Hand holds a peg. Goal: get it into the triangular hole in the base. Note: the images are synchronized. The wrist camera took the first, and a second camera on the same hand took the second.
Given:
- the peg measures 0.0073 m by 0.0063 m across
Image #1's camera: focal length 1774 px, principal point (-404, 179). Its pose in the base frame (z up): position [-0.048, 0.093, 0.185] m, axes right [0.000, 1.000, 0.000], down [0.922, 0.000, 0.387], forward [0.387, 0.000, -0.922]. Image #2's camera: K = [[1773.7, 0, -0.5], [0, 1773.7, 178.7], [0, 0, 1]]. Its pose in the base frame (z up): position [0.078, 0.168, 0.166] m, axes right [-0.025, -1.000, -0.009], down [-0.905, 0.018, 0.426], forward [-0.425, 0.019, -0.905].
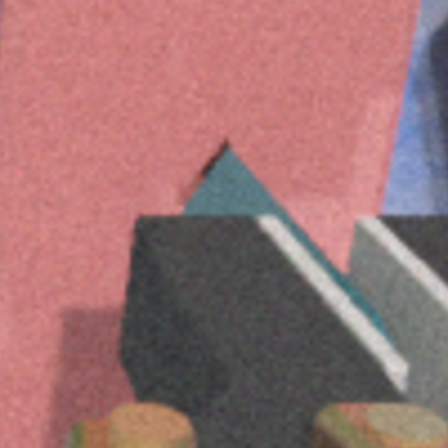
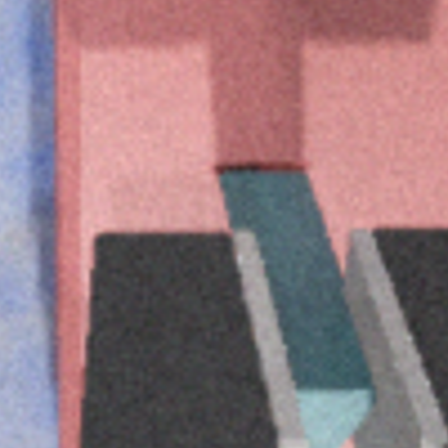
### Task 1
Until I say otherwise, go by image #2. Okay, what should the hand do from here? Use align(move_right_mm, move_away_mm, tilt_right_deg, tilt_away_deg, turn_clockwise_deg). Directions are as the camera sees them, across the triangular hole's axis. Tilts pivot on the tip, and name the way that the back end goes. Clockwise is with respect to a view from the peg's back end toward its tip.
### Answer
align(0.0, -0.1, 0, 0, 0)
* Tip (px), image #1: (223, 189)
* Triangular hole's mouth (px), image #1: (220, 185)
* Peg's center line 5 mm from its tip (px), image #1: (242, 211)
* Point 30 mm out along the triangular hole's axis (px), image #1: (347, 338)
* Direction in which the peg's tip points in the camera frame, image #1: [0.00, -0.39, 0.92]
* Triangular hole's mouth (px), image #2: (259, 190)
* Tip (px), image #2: (261, 196)
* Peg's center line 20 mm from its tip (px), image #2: (296, 319)
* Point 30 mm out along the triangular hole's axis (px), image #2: (315, 386)
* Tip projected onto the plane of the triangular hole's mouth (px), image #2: (259, 190)
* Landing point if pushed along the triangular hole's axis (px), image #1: (219, 184)
